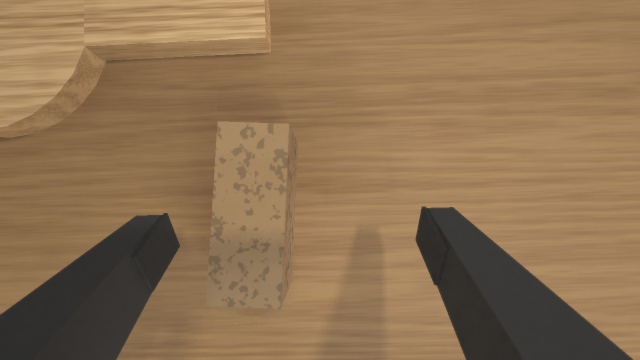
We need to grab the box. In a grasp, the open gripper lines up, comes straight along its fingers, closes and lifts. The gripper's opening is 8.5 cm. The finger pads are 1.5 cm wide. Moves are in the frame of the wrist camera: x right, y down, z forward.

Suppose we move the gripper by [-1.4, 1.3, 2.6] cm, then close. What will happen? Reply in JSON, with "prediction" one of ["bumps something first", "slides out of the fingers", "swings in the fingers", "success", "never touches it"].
{"prediction": "success"}

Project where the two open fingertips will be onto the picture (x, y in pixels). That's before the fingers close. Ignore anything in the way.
[172, 249] and [365, 244]

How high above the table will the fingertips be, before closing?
1.9 cm

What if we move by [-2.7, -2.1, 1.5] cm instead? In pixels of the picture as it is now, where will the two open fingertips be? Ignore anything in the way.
[126, 170] and [337, 164]
